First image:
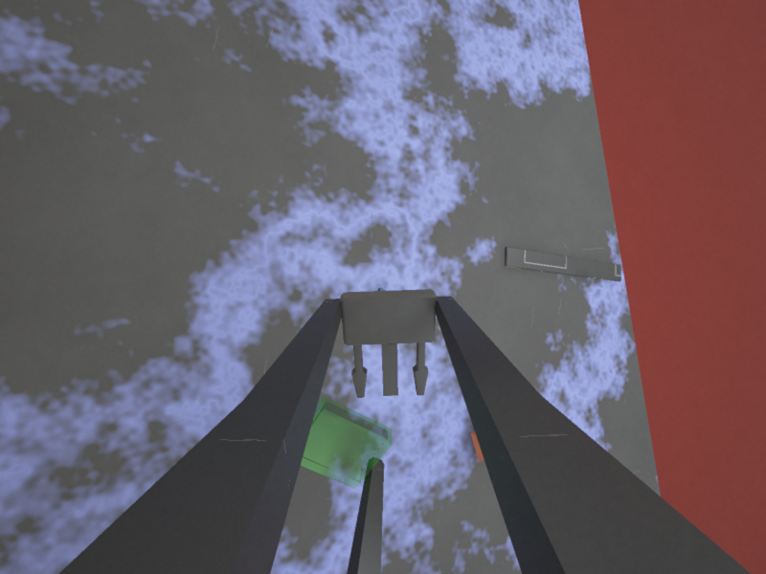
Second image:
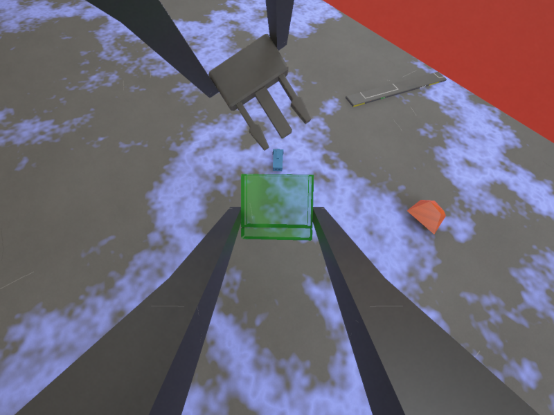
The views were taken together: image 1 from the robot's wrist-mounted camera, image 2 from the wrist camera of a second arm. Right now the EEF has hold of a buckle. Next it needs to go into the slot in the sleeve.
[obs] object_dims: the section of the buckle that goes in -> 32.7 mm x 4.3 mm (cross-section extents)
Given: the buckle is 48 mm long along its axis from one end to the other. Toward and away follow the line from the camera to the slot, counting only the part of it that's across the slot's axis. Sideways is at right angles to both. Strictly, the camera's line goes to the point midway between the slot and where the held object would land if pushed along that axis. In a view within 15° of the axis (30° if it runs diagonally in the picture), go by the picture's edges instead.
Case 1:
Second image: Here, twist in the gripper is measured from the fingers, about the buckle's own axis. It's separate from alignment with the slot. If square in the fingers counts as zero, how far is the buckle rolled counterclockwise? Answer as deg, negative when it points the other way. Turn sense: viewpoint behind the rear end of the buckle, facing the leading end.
1.7
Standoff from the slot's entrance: 21 mm

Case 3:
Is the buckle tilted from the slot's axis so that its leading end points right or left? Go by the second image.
Right
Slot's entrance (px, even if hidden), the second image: (277, 175)
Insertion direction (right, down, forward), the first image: [-0.52, 0.80, 0.29]
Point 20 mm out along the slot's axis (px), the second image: (278, 137)

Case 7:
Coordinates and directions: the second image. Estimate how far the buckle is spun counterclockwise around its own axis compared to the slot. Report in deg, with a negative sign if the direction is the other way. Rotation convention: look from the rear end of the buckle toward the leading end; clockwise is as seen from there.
1.7
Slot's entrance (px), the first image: (357, 420)

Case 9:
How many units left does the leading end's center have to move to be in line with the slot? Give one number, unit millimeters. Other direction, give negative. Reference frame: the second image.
5
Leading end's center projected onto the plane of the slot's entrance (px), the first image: (366, 424)
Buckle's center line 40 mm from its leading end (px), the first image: (388, 311)
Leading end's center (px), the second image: (287, 135)
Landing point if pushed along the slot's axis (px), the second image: (286, 175)
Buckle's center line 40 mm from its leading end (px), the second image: (246, 69)
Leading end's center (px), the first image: (390, 393)

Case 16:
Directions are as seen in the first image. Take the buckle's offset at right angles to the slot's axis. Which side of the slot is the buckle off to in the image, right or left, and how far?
Right, 5 mm

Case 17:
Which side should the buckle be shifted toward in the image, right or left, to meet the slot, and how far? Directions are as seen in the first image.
Left, 5 mm
